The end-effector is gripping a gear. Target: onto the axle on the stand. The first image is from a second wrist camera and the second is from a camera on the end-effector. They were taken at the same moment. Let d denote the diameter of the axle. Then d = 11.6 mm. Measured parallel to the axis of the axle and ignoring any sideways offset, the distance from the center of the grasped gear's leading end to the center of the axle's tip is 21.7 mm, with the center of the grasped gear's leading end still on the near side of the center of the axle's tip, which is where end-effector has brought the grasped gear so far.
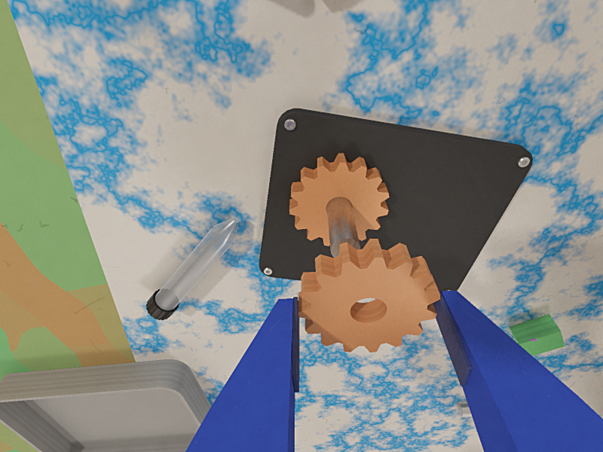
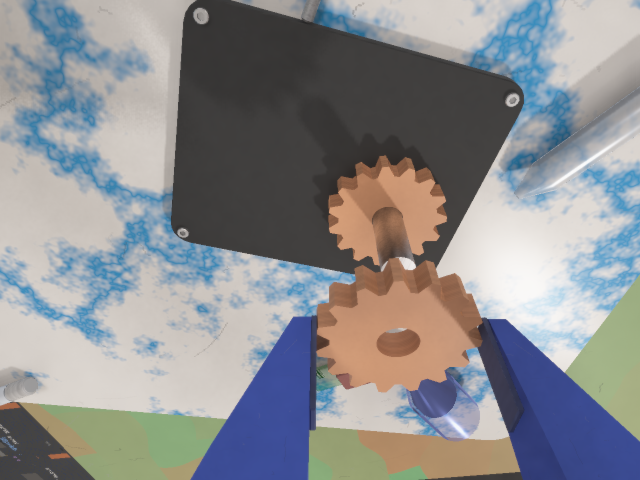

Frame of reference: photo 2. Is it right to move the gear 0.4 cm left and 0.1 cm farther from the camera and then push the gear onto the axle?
Not yet. That move goes the wrong way. Move the gear 0.4 cm right and 0.1 cm farther from the camera. Then slide it straight on.
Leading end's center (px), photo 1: (364, 290)
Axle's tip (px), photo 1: (345, 250)
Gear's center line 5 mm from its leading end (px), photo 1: (366, 301)
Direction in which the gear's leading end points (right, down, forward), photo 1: [0.00, -0.60, 0.80]
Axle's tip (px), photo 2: (398, 270)
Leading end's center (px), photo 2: (394, 318)
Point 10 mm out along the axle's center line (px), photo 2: (403, 292)
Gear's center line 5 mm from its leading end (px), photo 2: (396, 332)
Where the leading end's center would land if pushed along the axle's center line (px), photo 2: (385, 269)
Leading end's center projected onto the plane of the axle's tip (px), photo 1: (356, 250)
